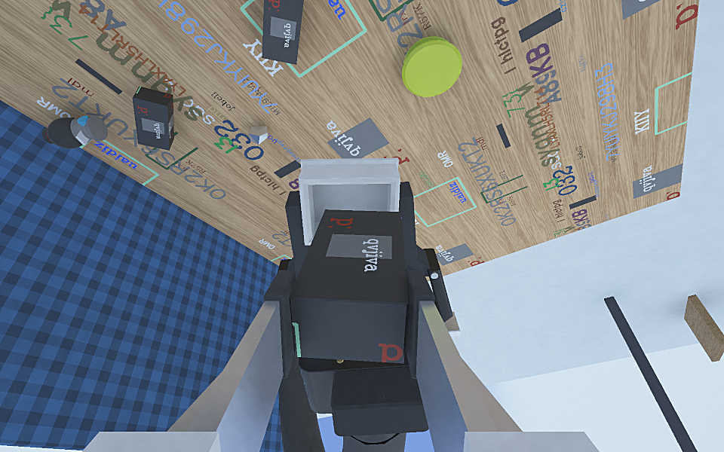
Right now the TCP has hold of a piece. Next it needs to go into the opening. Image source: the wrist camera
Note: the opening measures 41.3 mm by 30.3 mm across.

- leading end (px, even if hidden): (362, 233)
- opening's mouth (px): (350, 213)
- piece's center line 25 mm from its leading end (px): (358, 261)
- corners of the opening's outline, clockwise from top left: (307, 186), (391, 185), (389, 237), (311, 239)
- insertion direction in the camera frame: [-0.01, -0.48, 0.88]
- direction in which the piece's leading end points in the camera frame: [0.08, -0.42, 0.91]
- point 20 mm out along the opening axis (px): (349, 233)
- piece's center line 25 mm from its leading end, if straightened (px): (364, 265)
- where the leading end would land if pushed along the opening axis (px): (361, 209)

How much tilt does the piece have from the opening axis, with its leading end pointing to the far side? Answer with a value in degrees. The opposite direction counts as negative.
4

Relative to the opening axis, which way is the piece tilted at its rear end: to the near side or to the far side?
near side

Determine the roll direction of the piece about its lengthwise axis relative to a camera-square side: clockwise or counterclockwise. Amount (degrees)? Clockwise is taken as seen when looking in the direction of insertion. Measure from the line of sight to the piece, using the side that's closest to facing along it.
counterclockwise, 7°

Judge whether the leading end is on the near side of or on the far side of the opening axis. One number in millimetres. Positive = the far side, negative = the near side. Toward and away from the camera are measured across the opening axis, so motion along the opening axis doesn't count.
-1.8

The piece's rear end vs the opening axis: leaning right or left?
left

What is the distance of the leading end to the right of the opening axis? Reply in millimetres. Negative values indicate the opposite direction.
5.9
